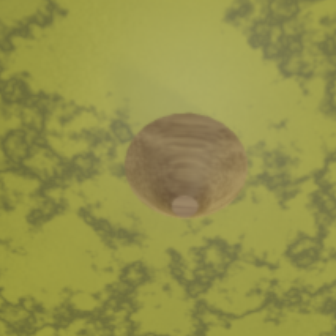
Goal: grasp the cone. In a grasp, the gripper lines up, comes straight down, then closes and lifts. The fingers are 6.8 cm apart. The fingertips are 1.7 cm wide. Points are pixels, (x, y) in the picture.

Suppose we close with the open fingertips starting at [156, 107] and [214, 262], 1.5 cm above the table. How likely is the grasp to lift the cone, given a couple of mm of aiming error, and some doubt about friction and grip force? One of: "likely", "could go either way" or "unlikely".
could go either way
